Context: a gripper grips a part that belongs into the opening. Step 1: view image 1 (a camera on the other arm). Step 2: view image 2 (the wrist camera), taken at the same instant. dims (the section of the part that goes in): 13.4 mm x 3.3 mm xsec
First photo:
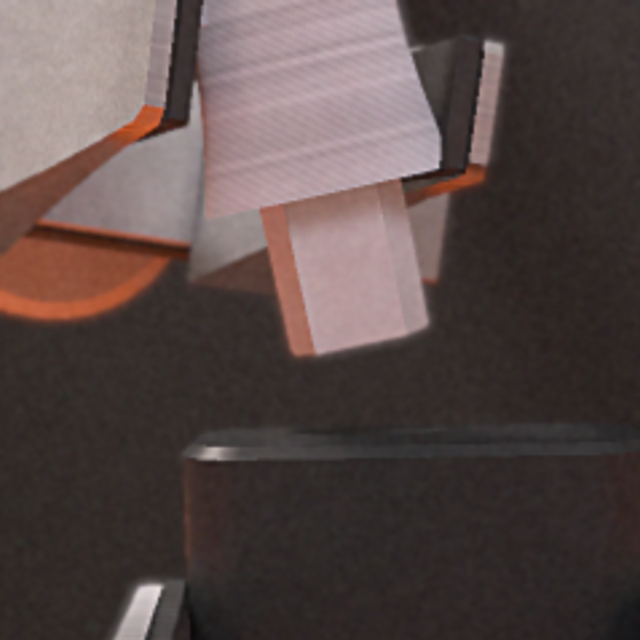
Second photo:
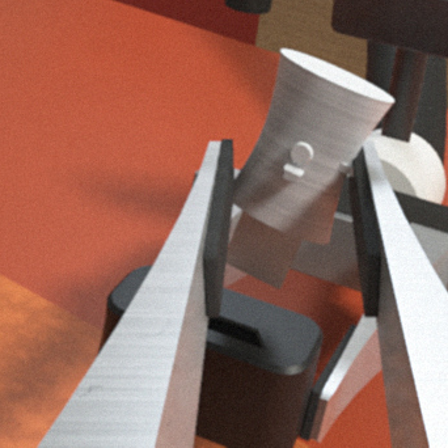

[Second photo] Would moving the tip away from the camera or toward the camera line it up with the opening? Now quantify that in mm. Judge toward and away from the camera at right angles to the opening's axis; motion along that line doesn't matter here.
toward, 7.9 mm
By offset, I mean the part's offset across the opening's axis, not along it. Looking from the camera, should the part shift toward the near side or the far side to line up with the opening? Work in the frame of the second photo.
Near side
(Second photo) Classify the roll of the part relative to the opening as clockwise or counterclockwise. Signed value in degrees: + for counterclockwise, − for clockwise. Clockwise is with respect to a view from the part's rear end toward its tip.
2
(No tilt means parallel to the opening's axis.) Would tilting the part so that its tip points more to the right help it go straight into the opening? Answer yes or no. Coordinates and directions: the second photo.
yes
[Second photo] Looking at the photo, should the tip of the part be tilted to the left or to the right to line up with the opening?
To the right.
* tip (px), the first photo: (361, 343)
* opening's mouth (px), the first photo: (367, 432)
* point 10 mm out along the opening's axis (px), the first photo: (365, 330)
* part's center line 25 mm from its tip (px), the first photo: (303, 69)
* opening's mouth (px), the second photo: (231, 328)
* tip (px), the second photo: (253, 272)
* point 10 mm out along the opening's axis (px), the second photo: (238, 288)
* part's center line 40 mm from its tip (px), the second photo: (323, 106)
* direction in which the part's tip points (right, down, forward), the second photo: [-0.34, 0.84, 0.41]
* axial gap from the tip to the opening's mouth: 9.1 mm
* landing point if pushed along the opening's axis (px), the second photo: (247, 307)
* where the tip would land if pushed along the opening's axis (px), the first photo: (363, 441)
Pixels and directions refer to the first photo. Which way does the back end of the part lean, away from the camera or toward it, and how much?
Toward the camera, 3 degrees.
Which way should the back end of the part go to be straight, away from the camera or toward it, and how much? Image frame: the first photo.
Away from the camera, 3 degrees.
